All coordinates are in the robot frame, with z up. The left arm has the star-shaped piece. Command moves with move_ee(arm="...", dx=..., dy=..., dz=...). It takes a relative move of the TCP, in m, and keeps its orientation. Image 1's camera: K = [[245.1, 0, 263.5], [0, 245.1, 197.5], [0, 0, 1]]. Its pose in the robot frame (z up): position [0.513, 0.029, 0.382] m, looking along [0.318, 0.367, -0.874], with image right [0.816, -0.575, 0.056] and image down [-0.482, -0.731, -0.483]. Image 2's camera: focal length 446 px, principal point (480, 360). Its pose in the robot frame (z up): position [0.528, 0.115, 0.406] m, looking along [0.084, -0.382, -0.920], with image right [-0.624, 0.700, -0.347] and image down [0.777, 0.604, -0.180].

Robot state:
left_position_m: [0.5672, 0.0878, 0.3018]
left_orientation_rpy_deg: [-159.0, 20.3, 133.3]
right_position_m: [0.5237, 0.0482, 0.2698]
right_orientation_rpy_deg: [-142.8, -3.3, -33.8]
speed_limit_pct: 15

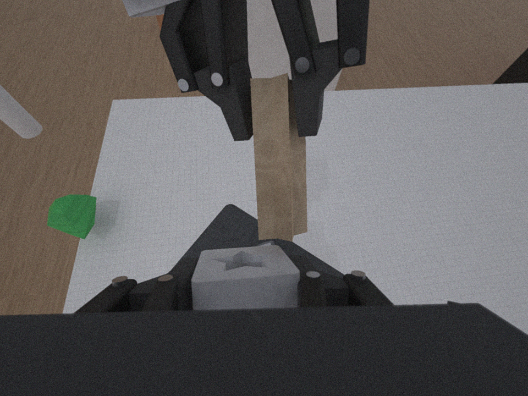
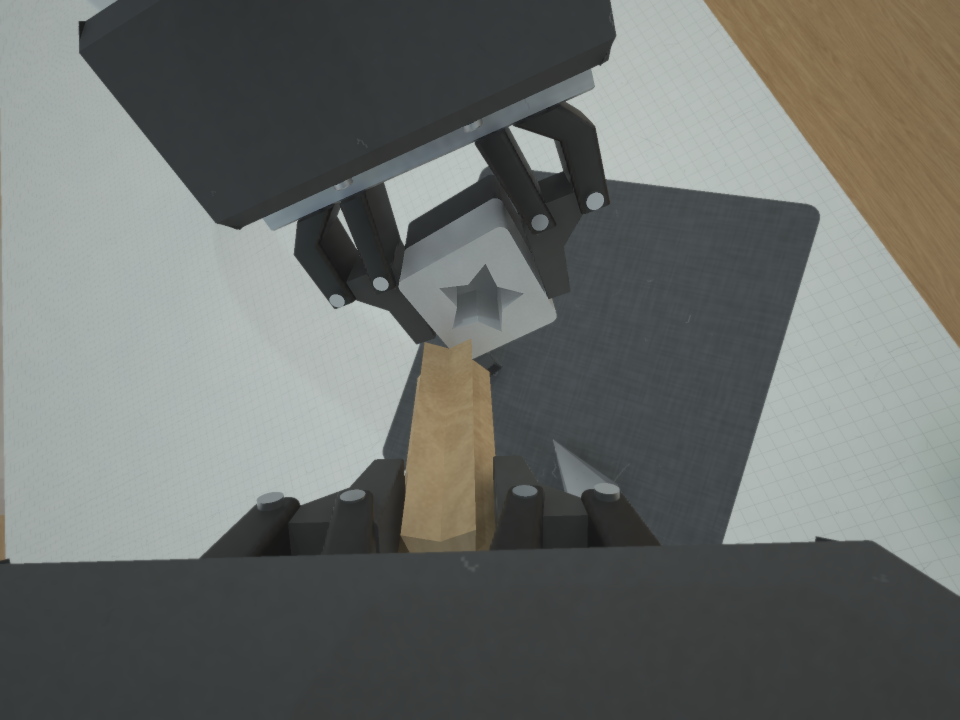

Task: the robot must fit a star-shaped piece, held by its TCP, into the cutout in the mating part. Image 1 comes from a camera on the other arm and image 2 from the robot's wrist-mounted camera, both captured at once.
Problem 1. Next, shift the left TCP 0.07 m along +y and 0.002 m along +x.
move_ee(arm="left", dx=0.0020, dy=0.0700, dz=0.0000)
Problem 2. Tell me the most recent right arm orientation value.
[-142.8, -3.3, -33.8]
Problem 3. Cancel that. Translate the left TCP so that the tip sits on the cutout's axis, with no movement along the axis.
move_ee(arm="left", dx=-0.0185, dy=0.0027, dz=0.0112)
